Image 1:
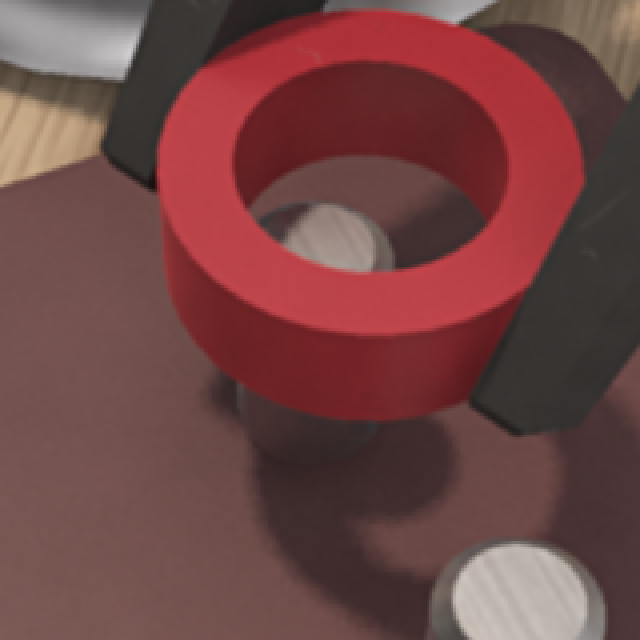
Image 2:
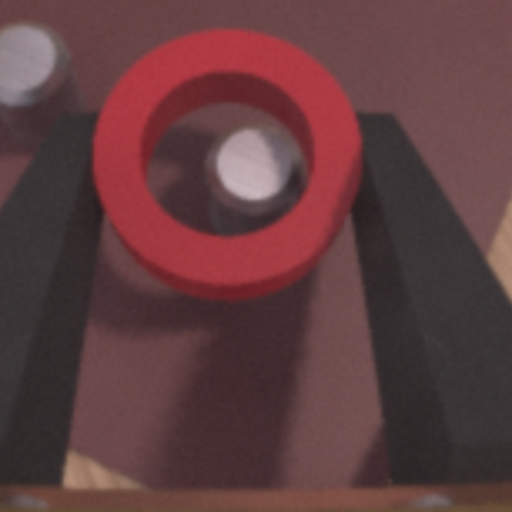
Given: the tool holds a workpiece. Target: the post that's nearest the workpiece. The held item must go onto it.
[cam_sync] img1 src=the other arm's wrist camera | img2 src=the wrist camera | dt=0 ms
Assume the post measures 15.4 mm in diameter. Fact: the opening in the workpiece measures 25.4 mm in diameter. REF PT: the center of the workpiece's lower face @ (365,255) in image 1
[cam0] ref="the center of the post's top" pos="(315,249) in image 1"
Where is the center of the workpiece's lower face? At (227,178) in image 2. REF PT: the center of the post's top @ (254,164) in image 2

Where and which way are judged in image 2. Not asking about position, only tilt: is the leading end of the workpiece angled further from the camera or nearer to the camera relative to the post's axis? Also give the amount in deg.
0°
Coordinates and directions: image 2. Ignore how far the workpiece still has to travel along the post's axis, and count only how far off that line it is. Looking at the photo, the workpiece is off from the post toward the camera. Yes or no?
Yes
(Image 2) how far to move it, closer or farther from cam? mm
farther, 2.7 mm
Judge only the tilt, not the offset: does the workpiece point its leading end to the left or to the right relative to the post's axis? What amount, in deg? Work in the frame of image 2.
0°
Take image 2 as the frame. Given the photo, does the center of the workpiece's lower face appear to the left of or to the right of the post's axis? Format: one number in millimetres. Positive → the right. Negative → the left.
-4.1
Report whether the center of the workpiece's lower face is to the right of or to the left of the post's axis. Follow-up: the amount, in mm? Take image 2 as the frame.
Left, 4.1 mm
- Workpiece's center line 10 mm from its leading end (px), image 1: (369,188)
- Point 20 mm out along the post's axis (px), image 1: (319,110)
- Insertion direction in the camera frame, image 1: [-0.02, 0.56, 0.83]
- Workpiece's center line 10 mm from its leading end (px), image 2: (227,159)
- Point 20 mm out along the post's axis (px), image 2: (257,121)
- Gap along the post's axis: 0.2 mm
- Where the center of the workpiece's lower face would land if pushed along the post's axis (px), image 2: (227,179)
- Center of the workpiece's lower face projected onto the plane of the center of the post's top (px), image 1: (365,256)
